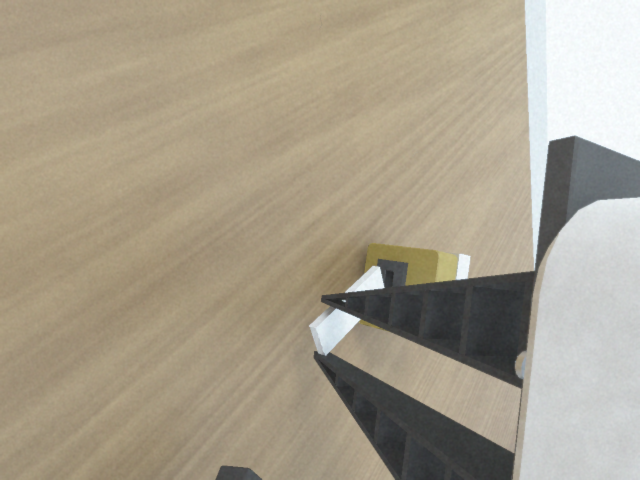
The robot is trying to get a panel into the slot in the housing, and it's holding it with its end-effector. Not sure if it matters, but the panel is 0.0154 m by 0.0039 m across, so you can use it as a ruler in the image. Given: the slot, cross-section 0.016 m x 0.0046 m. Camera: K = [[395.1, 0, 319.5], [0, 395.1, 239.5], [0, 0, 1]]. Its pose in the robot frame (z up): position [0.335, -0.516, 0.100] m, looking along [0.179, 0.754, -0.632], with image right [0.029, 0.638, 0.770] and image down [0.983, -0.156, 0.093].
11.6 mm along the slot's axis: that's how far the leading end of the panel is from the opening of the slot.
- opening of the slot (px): (387, 286)
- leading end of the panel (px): (379, 279)
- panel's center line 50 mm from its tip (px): (317, 340)
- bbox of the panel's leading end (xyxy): [373, 265, 385, 292]
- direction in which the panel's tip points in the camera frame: [0.62, -0.46, 0.64]
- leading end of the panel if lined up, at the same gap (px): (376, 285)
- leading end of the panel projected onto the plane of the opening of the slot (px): (390, 280)
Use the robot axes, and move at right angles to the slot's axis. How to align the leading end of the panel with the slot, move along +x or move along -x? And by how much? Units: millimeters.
+x, 3.3 mm
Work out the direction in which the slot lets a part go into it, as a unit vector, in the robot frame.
[0.27, 0.96, 0.00]
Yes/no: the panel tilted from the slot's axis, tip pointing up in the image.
yes
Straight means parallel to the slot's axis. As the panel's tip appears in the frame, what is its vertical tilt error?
Tip tilted up
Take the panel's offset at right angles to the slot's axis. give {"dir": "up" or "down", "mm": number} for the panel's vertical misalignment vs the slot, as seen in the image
{"dir": "up", "mm": 3.3}
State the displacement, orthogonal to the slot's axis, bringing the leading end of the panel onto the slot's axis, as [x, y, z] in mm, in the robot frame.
[3.3, -0.9, -1.4]
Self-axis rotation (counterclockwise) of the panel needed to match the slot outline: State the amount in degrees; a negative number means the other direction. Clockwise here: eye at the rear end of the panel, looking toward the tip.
-1
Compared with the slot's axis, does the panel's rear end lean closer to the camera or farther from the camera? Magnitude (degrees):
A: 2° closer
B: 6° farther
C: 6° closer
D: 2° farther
B
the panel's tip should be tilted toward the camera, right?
no
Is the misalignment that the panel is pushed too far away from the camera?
No
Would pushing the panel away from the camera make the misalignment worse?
No
